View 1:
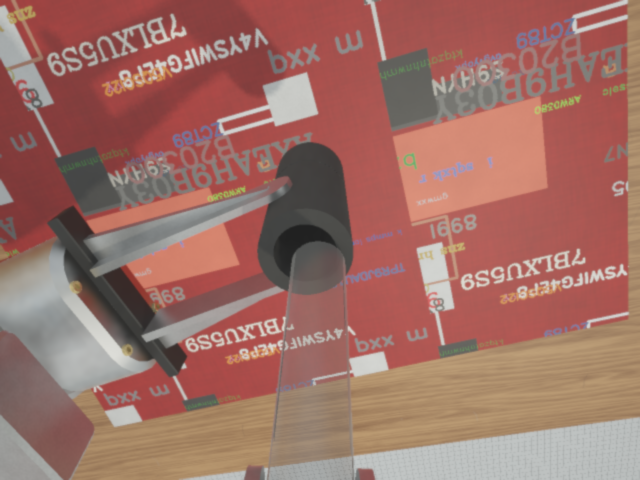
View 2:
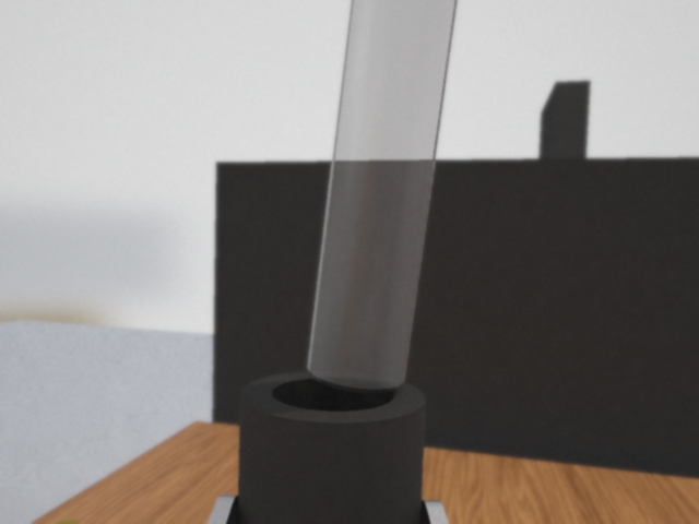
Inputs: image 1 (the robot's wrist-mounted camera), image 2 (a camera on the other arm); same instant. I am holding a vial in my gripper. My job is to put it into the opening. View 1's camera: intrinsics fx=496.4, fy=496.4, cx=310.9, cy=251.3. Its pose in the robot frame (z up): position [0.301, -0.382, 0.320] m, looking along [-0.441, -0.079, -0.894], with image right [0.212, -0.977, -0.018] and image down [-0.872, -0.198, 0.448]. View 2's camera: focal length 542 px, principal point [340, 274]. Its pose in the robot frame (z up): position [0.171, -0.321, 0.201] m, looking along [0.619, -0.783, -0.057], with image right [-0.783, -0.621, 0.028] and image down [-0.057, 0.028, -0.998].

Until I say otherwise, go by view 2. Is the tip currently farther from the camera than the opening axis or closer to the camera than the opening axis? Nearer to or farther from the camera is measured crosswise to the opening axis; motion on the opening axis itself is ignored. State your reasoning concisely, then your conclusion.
View 2: tip at [355, 377], opening at [333, 392]
View 1: tip at [318, 262], opening at [305, 253]
Let g be the gap along the axis, d the offset away from view 2's camera, and s the offset to the right in view 2
s ≈ 3.8 mm
In view 2 it looks 2.7 mm out along the axis: 0.96 g + 0.27 d - 0.01 s = 2.7
In view 1 it looks 4.5 mm across the axis (right is positive): 0.88 d + 0.48 s = 4.5
Solving: g = 2.0 mm, d = 3.0 mm
So: Farther
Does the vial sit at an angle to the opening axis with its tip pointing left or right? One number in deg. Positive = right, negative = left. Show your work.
Tip at [355, 377]
50 mm back along its center line: [392, 89]
If it were straight, that would be at [363, 92]
The difference has a component of 27.7 px right
At about 5.88 px/mm, that's 27.7 / 5.88 = 4.7 mm
Its back end leans asin(4.7 / 50) = 5° that way, so its tip points left
So: -5
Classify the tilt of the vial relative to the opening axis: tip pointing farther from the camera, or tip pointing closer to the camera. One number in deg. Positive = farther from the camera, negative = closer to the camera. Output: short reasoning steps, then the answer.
If it were straight, the vial would be seen about 76° from end-on
It's seen about 73° from end-on
Its back end leans 76 - 73 = 3° closer to the camera, so its tip points farther from the camera
So: 3
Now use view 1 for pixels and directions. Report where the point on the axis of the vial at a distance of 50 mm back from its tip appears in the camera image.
[314, 379]
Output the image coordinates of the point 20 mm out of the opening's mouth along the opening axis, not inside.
[303, 284]
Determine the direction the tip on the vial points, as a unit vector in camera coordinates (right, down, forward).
[0.03, -0.55, 0.84]
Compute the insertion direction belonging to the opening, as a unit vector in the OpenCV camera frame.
[0.02, -0.45, 0.89]
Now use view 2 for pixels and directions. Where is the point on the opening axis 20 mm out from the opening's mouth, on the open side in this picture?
[336, 277]
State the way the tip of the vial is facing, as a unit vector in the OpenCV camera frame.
[-0.12, 0.99, 0.12]
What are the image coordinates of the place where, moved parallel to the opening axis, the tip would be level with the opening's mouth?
[354, 388]
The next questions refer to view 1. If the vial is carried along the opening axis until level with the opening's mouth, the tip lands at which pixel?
[318, 259]
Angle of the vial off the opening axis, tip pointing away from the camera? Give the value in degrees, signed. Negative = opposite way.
-6
